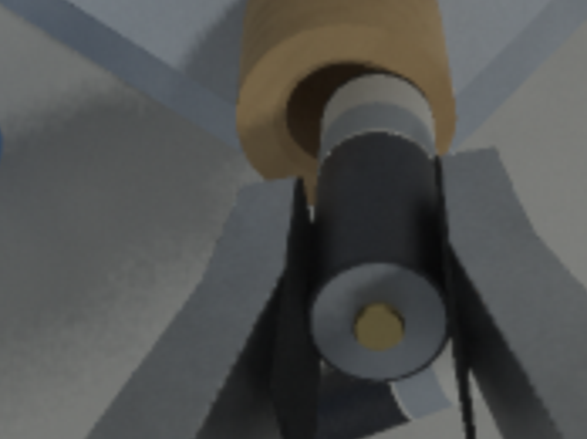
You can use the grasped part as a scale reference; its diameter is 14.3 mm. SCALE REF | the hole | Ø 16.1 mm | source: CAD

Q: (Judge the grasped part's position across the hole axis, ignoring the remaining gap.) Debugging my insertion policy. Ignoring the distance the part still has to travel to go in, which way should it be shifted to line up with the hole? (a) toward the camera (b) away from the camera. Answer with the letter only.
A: b

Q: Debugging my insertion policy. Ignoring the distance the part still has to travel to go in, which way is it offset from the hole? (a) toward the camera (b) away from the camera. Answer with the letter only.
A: a

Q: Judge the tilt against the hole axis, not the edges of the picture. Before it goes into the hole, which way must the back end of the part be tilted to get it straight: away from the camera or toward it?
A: The back end must be tilted 11° away from the camera.

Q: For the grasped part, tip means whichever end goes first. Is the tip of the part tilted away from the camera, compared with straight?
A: Yes

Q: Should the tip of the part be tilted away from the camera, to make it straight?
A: No

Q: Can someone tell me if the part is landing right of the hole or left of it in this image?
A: It's landing right of it.

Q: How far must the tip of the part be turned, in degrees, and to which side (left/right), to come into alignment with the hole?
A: 2 degrees, left

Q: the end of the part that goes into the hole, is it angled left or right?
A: right

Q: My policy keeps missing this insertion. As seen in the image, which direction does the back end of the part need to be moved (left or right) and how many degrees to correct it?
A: Right, 2 degrees
